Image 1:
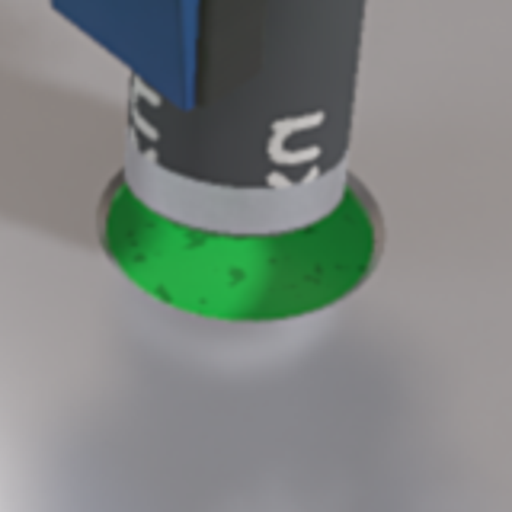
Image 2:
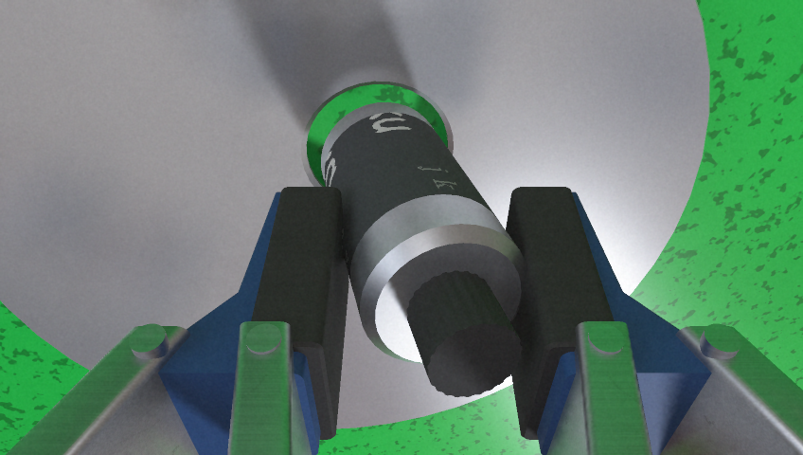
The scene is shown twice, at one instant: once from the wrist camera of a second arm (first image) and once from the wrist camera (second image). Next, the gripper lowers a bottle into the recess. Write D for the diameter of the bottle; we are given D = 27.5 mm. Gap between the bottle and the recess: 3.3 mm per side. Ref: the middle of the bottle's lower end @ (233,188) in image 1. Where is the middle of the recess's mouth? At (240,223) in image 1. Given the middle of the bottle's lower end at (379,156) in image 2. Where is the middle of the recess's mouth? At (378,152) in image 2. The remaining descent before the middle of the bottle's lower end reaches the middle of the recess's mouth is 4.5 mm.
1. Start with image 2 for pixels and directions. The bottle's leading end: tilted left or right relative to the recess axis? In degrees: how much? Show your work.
Leading end at (379,156)
50 mm back along its center line: (440,286)
If it were straight, that would be at (403,313)
The difference has a component of 40.3 px right
At about 6.12 px/mm, that's 40.3 / 6.12 = 6.6 mm
Its rear end leans asin(6.6 / 50) = 8° that way, so its leading end points left
Final answer: Left, 8°
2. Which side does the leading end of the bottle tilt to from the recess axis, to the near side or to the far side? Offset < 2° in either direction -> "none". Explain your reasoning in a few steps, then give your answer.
Leading end at (379,156)
50 mm back along its center line: (440,286)
If it were straight, that would be at (403,313)
The difference has a component of 18.2 px to the near side
At about 4.32 px/mm, that's 18.2 / 4.32 = 4.2 mm
Its rear end leans asin(4.2 / 50) = 5° that way, so its leading end points to the far side
Final answer: Far side
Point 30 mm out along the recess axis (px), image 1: (256,31)
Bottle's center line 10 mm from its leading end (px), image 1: (239,119)
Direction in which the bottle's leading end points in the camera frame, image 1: [-0.07, 0.89, 0.46]
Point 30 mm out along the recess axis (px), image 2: (389,230)
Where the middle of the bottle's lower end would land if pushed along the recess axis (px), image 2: (377,146)
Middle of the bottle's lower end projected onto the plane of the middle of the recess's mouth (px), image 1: (230,216)
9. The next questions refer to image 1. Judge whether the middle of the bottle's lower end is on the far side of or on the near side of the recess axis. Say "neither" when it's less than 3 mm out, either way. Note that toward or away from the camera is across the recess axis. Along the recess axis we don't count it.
neither
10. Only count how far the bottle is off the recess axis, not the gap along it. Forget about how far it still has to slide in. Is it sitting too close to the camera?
No
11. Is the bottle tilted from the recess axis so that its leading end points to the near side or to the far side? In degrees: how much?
Near side, 9°
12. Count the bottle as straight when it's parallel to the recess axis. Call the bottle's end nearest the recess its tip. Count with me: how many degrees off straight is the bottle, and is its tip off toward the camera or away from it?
9 degrees, toward the camera.
